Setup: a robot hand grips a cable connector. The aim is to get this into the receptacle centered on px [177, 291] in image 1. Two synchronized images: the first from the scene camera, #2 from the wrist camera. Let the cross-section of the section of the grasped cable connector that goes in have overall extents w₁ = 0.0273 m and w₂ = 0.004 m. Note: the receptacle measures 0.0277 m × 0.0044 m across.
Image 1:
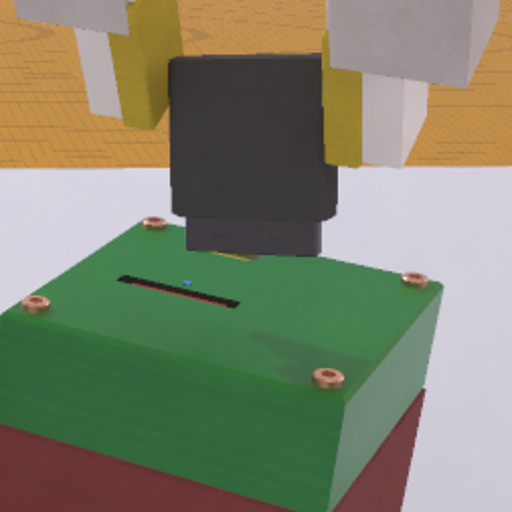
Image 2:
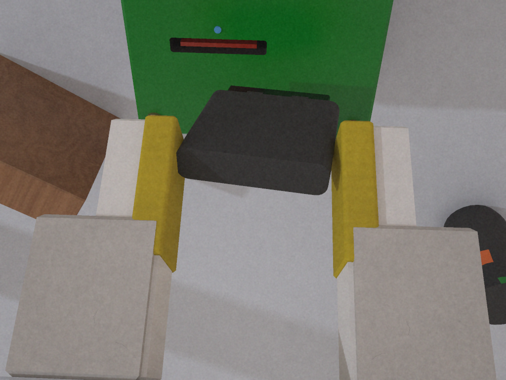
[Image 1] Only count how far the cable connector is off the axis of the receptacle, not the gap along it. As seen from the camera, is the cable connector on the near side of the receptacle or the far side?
near

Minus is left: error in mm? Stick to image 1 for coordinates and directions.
14.2 mm

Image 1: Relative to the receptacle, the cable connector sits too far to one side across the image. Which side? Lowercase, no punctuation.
right

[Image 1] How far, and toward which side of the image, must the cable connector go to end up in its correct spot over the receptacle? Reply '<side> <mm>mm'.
left 14.2mm

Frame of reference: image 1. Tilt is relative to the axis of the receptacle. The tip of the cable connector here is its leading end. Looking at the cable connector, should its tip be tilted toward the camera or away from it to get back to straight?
away

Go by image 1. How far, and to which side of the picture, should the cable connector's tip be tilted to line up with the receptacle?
7.2° to the left

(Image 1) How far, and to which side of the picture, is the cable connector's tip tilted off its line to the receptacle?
7.2° to the right

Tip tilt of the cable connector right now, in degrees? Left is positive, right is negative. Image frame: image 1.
-7.2°
